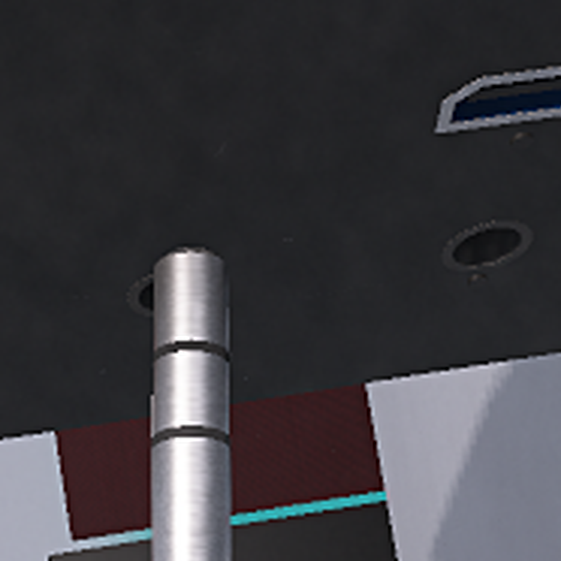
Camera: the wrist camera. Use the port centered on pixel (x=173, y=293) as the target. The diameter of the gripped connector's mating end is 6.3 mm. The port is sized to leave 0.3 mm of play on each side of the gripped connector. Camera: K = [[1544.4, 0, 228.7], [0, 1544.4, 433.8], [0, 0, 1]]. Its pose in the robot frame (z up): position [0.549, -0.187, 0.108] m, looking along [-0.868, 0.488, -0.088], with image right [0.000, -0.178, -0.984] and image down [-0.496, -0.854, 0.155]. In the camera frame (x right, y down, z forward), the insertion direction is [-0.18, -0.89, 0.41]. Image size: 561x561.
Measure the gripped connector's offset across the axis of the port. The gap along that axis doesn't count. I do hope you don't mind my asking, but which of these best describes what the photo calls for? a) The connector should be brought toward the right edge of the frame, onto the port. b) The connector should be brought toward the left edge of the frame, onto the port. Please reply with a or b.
b

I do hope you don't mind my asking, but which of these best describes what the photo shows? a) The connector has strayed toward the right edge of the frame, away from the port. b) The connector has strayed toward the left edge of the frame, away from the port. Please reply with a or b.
a
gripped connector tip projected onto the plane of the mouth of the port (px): (178, 196)
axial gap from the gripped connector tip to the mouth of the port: 6.5 mm

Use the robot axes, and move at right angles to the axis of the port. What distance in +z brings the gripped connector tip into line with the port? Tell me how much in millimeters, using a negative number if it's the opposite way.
0.7

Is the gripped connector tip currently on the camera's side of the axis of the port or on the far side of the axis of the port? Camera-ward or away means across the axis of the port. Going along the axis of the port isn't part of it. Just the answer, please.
camera's side

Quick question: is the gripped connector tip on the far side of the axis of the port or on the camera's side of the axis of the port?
camera's side
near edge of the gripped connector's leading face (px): (188, 247)
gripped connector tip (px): (191, 259)

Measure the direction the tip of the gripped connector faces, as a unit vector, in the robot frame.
[0.16, 0.97, -0.17]
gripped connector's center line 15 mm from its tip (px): (191, 422)
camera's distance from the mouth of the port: 15.1 cm
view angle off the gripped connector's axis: 63°

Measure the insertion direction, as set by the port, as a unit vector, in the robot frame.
[0.09, 1.00, 0.00]

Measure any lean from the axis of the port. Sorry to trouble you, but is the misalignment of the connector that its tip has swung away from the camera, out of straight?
No

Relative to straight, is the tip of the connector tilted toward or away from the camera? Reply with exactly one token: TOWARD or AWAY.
TOWARD

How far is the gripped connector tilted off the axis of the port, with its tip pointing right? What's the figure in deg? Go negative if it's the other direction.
10

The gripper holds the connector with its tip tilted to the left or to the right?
The tip is tilted to the right.
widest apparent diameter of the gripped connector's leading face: 51 px
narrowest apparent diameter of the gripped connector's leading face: 24 px
